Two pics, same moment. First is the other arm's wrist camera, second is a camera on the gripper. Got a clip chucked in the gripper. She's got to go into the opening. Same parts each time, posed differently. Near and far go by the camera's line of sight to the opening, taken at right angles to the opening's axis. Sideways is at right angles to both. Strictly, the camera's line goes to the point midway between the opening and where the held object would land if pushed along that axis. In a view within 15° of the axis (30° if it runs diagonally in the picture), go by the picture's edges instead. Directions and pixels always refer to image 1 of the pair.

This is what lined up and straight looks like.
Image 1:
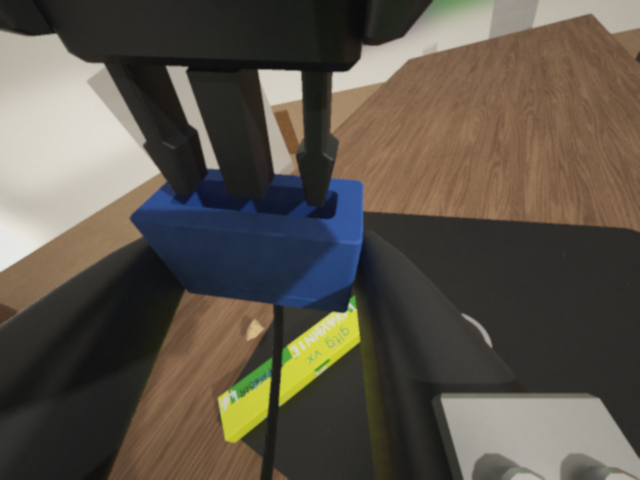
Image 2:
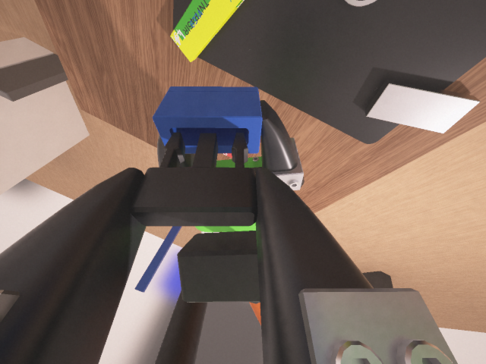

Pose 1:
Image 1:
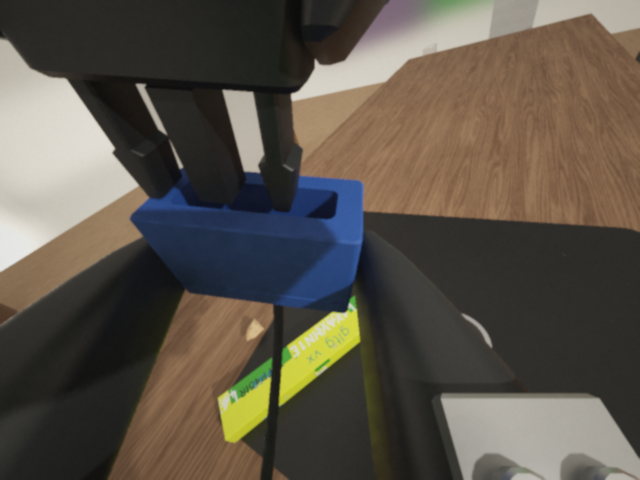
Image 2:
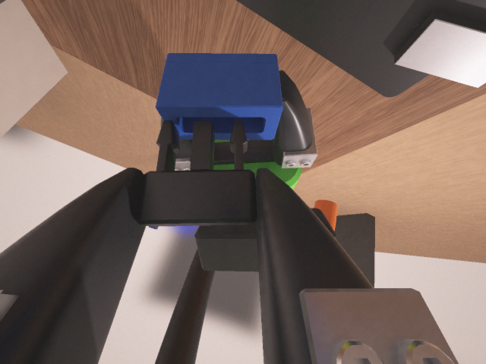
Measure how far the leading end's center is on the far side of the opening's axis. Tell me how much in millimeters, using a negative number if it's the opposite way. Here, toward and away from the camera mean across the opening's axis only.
3

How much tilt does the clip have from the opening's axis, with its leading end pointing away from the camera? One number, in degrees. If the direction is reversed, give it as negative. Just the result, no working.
3

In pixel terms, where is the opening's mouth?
[256, 197]

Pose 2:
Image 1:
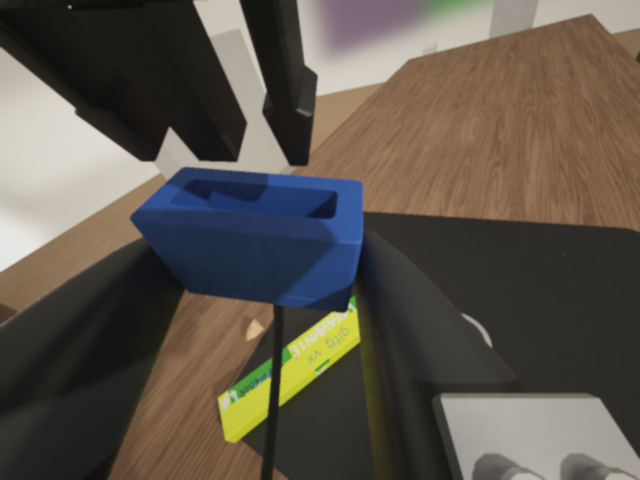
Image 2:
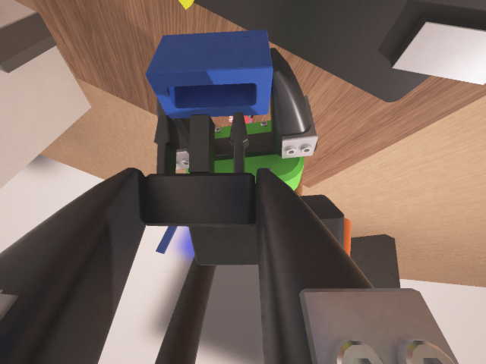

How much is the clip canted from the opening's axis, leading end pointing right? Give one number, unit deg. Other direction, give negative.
12

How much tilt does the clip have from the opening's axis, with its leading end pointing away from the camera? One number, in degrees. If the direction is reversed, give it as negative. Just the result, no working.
20

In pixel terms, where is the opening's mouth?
[256, 197]
